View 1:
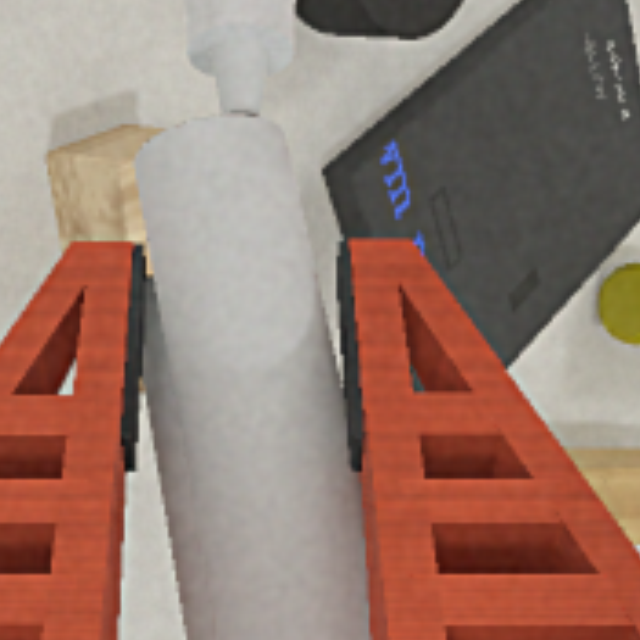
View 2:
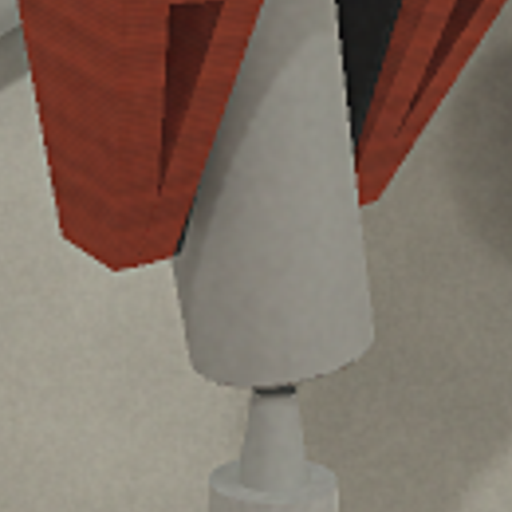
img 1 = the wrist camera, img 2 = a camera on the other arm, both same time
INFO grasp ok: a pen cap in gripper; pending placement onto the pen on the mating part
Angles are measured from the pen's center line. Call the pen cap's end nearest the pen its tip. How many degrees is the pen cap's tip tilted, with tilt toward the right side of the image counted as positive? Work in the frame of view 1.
-11°
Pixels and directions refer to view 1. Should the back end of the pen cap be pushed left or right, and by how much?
Left, 11°
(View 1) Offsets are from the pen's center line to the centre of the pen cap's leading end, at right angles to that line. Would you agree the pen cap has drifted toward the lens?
No
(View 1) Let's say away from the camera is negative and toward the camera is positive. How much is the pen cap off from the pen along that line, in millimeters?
-1 mm
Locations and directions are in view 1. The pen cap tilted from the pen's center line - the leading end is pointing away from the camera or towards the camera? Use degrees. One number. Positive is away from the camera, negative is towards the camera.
-4
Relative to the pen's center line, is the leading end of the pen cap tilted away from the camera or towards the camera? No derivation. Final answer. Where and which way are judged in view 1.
Towards
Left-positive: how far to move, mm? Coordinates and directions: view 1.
-3 mm
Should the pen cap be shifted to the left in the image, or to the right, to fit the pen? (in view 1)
It should be shifted to the right.
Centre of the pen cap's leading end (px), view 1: (209, 148)
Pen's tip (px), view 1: (240, 120)
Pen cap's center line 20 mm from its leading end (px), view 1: (256, 382)
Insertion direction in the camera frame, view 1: [0.01, -0.89, 0.45]
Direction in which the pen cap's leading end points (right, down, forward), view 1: [-0.18, -0.90, 0.39]
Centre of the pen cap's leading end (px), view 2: (282, 349)
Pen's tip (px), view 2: (274, 389)
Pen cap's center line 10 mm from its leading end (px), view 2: (260, 205)
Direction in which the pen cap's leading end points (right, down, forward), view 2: [0.14, 0.82, 0.55]
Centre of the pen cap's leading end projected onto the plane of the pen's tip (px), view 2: (281, 376)
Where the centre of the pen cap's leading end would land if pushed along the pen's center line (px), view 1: (209, 128)
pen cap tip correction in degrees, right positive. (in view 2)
-9
